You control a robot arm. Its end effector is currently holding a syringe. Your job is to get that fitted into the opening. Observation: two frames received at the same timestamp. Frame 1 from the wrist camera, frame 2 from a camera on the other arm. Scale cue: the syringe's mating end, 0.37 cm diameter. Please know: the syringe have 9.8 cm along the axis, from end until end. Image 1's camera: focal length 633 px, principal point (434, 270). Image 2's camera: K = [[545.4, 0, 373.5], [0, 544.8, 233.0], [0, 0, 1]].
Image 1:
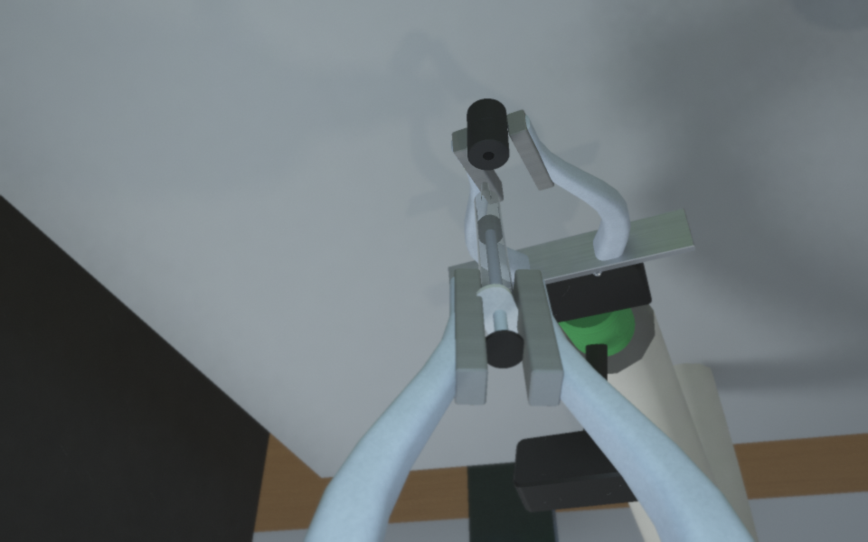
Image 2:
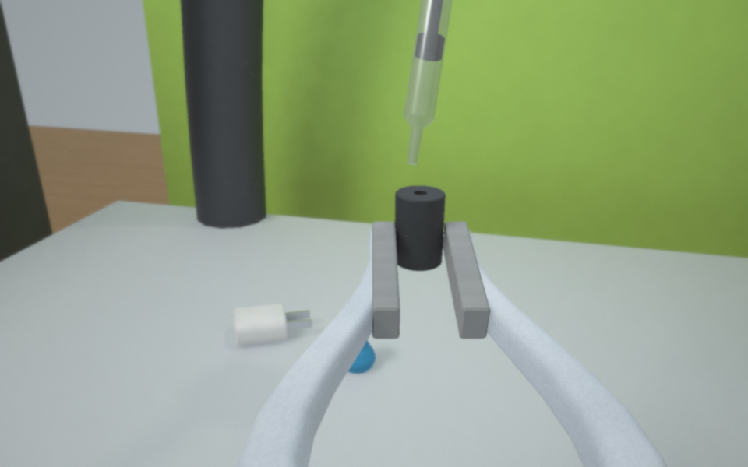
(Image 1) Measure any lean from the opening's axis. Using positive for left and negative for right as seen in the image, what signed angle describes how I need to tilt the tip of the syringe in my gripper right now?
-2°

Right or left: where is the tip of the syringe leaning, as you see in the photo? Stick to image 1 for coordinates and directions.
left

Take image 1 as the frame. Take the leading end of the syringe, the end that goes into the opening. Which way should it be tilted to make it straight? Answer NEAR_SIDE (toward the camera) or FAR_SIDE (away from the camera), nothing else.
NEAR_SIDE

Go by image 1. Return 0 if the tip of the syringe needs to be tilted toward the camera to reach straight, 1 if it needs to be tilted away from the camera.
0

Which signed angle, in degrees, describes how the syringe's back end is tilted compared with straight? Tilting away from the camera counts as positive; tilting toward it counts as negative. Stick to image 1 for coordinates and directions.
-22°

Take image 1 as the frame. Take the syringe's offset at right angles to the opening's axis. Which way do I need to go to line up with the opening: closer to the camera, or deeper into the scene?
Closer to the camera.

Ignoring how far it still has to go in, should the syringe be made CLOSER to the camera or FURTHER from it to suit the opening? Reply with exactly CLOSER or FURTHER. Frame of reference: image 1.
CLOSER

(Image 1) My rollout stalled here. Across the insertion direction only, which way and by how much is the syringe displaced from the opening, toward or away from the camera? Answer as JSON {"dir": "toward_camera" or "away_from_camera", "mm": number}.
{"dir": "away_from_camera", "mm": 4.8}

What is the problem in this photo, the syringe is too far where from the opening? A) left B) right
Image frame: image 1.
A
